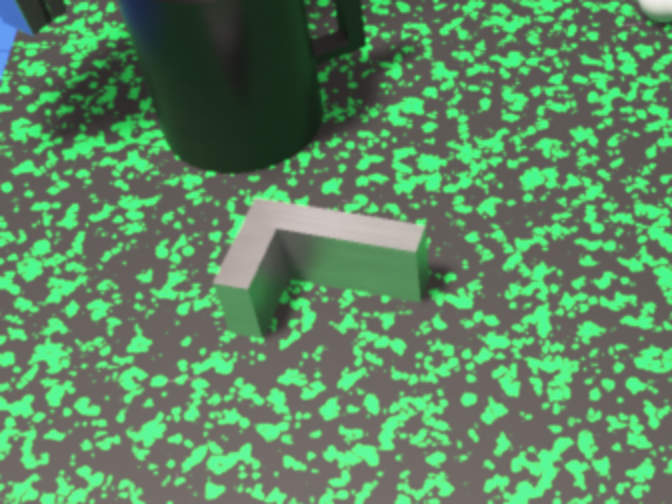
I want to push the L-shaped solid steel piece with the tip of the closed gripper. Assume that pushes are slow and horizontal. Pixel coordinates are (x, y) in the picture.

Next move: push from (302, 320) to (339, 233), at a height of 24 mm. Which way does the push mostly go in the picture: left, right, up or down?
up

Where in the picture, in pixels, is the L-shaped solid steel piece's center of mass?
(312, 259)

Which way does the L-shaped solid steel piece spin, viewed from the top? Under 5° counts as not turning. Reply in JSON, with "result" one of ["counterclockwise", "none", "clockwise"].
{"result": "counterclockwise"}
